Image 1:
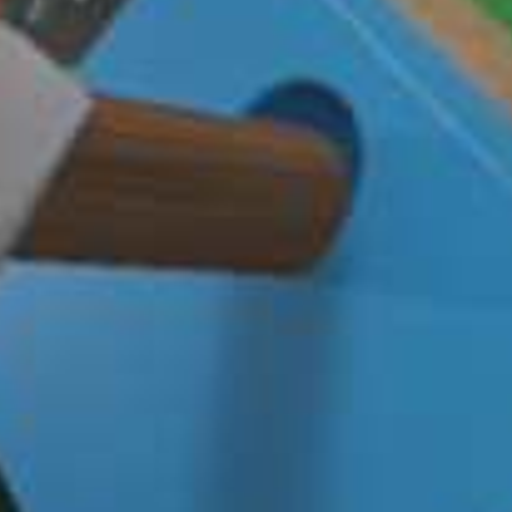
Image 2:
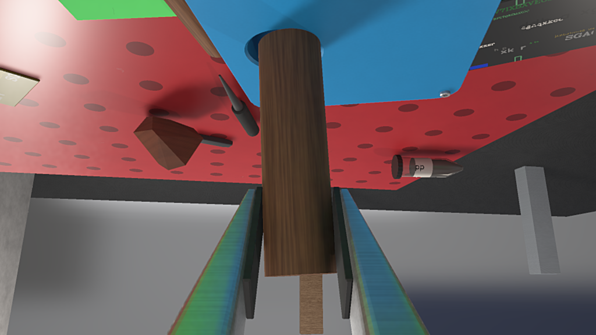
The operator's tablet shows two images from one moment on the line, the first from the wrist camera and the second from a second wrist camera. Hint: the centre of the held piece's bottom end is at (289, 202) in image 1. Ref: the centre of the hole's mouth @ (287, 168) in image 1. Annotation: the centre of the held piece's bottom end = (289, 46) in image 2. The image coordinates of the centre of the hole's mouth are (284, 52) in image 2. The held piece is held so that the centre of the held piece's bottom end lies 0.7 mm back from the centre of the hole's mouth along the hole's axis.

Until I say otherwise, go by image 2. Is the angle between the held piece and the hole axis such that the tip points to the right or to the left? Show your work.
Tip at (289, 46)
50 mm back along its center line: (296, 196)
If it were straight, that would be at (288, 196)
The difference has a component of 8.4 px to the right
At about 3.39 px/mm, that's 8.4 / 3.39 = 2.5 mm
Its tail end leans asin(2.5 / 50) = 3° that way, so its tip points to the left
Answer: Left

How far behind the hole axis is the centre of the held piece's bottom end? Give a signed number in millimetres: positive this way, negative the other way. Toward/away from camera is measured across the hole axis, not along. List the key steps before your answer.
Image 2: tip at (289, 46), hole at (284, 52)
Image 1: tip at (289, 202), hole at (287, 168)
Let g be the gap along the axis, d the offset away from image 2's camera, and s the offset to the right in image 2
s ≈ 1.8 mm
In image 2 it looks -1.8 mm out along the axis: 0.86 g + 0.51 d = -1.8
In image 1 it looks 4.4 mm across the axis (down is positive): -0.66 d + 0.76 s = 4.4
Solving: g = 0.6 mm, d = -4.6 mm
Answer: -4.6
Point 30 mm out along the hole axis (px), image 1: (136, 136)
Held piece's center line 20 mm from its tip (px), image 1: (186, 189)
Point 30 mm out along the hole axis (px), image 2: (283, 136)
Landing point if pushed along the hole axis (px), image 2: (289, 44)
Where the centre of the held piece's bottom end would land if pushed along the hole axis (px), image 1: (292, 202)

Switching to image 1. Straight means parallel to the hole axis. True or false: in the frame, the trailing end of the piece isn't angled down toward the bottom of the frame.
False
